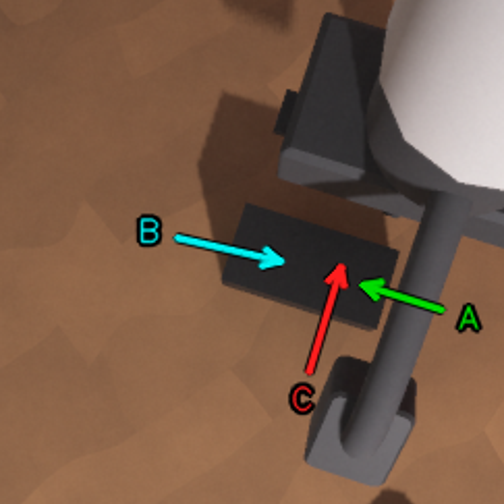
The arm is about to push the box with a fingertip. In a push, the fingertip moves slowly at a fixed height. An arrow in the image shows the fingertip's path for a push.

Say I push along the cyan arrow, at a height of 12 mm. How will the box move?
It slides along with almost no turn.
